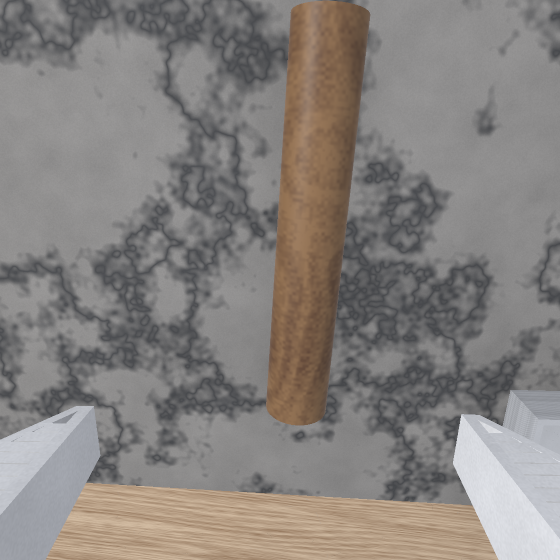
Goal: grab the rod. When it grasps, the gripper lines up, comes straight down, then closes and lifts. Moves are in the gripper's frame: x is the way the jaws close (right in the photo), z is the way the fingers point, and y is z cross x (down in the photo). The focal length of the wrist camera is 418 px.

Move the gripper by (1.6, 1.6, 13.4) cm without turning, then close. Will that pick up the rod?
Yes
